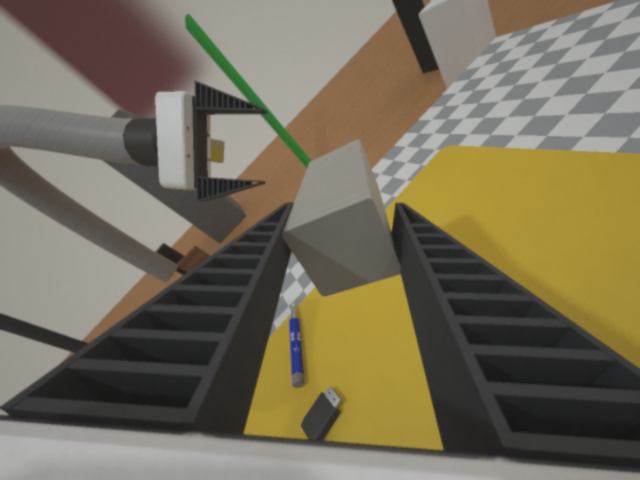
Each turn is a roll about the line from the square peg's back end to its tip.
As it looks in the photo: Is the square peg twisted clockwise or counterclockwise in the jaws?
Counterclockwise

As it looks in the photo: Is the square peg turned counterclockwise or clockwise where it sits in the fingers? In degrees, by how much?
Counterclockwise, 24°
